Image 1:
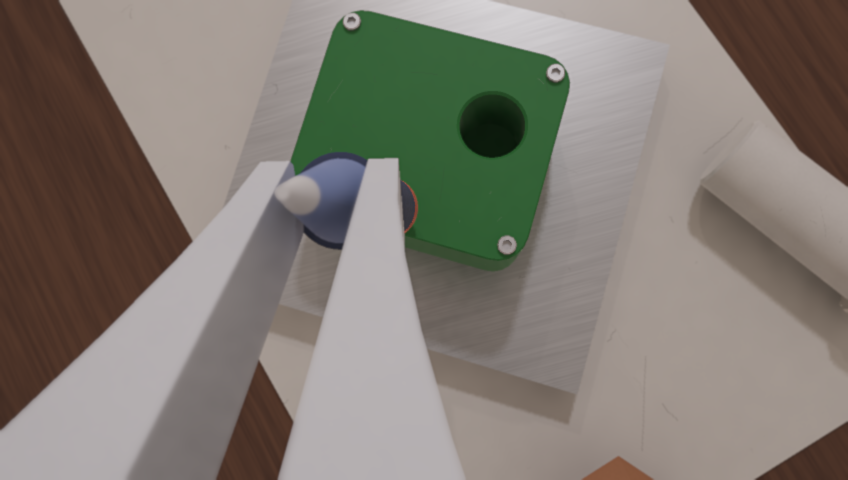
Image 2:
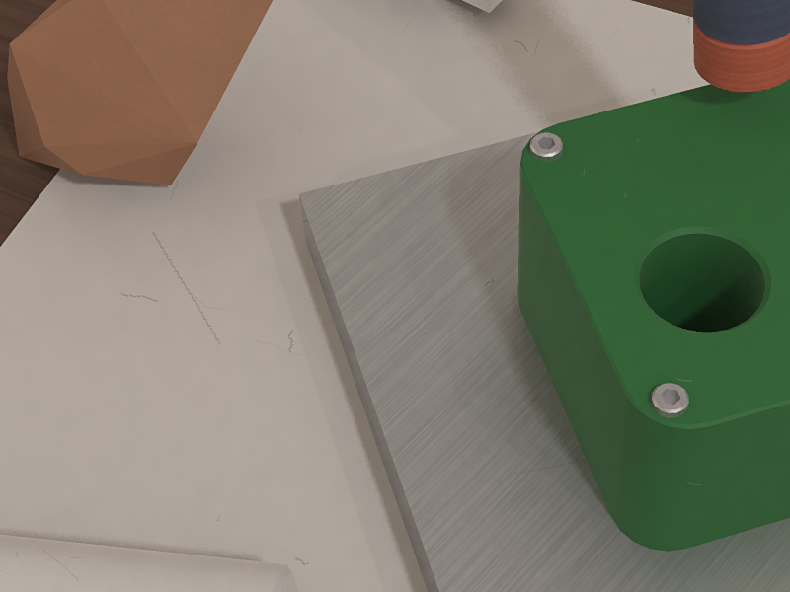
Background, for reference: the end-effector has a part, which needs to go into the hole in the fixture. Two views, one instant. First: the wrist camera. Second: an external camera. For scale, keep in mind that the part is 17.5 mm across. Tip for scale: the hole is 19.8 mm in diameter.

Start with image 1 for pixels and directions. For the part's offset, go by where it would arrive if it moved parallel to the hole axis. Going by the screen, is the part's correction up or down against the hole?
The correction is up on the screen.
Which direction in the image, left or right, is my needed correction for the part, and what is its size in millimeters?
Right, 30 mm
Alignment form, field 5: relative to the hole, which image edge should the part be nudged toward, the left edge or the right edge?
Right edge
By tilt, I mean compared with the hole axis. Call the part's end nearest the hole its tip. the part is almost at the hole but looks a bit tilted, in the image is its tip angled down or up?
its tip is angled up.
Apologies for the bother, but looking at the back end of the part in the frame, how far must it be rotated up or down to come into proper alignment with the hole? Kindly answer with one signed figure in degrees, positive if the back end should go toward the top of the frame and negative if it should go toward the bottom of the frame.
+9°
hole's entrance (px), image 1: [492, 125]
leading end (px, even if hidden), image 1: [387, 207]
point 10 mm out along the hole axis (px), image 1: [493, 114]
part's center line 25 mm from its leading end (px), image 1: [375, 206]
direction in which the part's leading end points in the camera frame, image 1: [0.07, -0.03, 1.00]
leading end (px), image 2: [746, 63]
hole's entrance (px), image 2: [702, 278]
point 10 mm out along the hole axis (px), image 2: [708, 238]
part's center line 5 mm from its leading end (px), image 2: [747, 39]
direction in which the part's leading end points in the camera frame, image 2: [0.14, 0.70, 0.70]
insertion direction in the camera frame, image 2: [0.05, 0.60, 0.79]
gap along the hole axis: 8 mm
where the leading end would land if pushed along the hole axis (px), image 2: [740, 99]
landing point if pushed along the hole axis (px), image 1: [391, 212]
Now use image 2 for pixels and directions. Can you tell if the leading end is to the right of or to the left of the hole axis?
right
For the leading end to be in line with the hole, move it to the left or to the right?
left
